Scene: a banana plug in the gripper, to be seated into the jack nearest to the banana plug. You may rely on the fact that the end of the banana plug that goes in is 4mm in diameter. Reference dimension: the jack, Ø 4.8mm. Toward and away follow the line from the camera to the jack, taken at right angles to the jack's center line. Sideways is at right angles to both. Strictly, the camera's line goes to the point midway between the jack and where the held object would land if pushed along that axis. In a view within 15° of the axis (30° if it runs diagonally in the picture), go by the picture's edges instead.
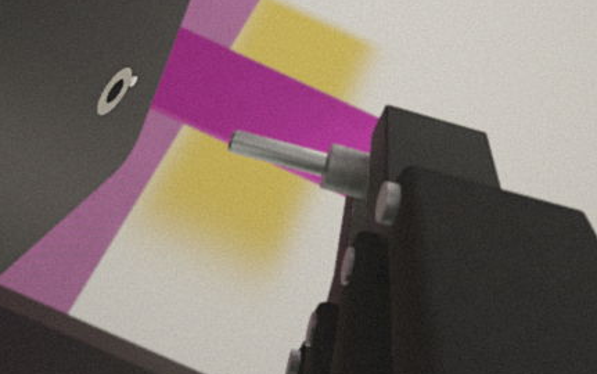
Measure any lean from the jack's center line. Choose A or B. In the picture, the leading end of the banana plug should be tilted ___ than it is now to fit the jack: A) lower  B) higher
B

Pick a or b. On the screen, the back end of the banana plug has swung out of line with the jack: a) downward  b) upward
b

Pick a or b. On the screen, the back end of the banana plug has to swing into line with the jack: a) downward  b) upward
a

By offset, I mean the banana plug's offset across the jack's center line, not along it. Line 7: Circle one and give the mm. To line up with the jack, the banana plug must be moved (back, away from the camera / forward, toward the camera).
Back, away from the camera, 1.5 mm

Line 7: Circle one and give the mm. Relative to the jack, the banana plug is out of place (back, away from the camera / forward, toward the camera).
Forward, toward the camera, 1.5 mm

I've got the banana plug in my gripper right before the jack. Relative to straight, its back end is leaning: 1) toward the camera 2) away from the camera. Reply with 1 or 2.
2

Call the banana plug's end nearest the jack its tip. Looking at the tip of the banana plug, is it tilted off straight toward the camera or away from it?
Toward
